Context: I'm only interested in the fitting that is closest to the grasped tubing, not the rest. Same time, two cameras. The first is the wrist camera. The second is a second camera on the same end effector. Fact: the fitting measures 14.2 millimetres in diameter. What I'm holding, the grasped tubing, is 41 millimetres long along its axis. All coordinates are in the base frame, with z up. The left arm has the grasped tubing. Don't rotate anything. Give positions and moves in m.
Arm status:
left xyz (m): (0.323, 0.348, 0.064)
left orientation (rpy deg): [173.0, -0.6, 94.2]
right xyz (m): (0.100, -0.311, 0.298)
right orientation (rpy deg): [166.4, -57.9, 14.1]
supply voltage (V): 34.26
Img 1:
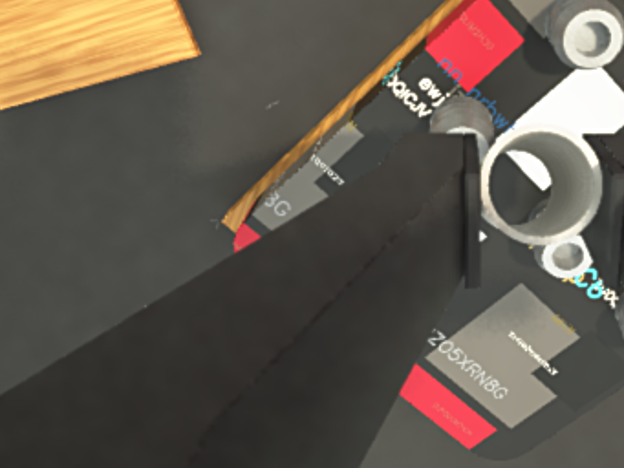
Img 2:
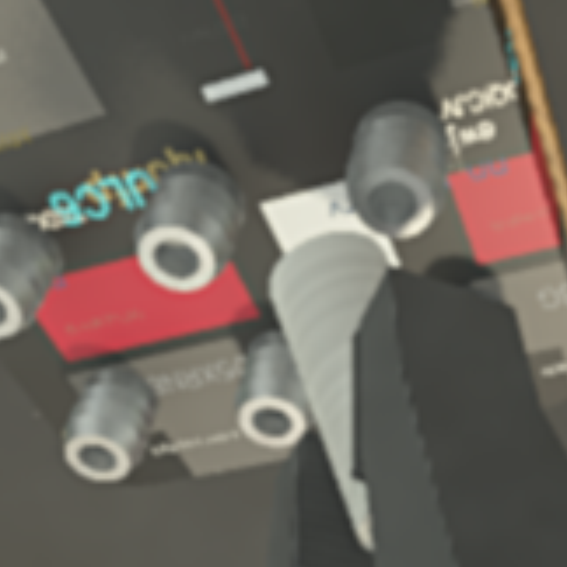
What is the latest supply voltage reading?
34.26 V
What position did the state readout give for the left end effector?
(0.323, 0.348, 0.064)
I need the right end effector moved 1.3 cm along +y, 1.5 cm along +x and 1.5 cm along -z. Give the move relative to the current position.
(0.015, 0.013, -0.015)
